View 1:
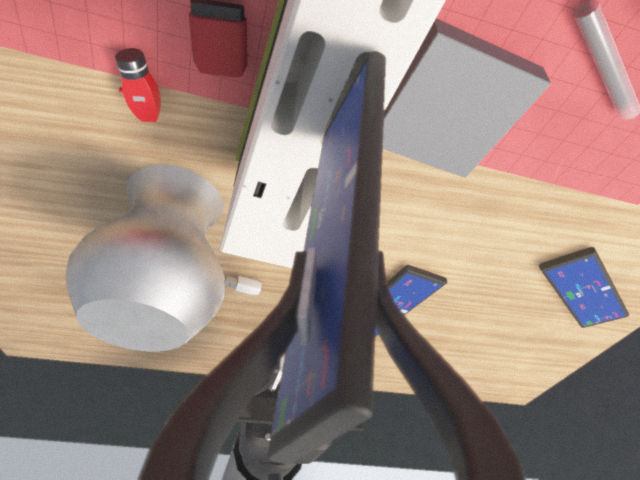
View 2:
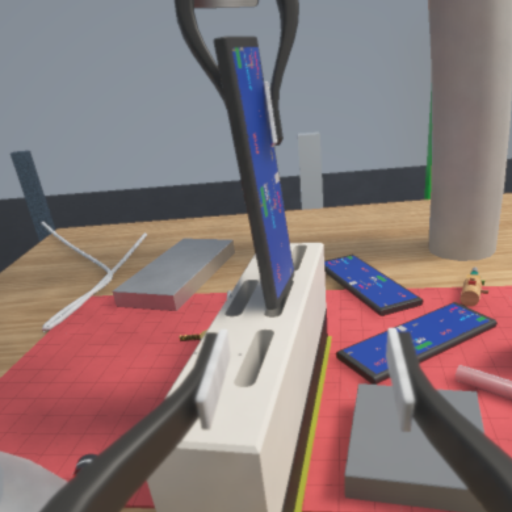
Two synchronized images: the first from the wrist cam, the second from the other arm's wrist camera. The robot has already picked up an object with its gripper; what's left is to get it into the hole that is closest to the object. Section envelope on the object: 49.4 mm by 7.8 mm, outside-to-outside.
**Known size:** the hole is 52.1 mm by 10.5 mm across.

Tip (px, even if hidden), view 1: (352, 101)
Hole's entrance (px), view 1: (348, 105)
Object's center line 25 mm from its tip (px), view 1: (348, 137)
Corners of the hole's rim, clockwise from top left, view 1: (360, 48), (385, 57), (337, 151), (317, 145)
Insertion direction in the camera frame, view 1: [0.04, -0.77, 0.63]
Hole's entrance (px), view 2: (280, 297)
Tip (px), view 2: (281, 291)
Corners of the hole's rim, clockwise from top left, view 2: (279, 279), (295, 279), (280, 317), (262, 317)
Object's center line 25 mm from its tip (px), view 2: (274, 253)
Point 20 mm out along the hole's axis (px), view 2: (277, 267)
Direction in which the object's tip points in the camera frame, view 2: [0.15, 0.87, 0.46]
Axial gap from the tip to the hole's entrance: 2.0 mm
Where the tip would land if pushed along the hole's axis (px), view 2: (281, 294)
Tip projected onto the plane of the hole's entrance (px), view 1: (352, 98)
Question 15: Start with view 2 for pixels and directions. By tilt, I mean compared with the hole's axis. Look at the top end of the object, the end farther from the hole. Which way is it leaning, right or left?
Left
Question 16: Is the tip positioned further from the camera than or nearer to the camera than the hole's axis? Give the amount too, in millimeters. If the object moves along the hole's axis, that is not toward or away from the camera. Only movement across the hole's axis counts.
Further, 3.9 mm
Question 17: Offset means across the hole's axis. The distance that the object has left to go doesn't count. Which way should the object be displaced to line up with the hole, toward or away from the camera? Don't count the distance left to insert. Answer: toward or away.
toward
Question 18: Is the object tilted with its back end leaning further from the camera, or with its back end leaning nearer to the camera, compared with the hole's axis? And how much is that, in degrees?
Further, 1°
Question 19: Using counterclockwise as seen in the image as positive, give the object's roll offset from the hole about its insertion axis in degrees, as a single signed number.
-4
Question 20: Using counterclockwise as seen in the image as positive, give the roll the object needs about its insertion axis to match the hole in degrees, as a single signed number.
4
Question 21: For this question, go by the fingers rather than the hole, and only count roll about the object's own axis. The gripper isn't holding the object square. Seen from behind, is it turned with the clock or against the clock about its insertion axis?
It's turned with the clock.
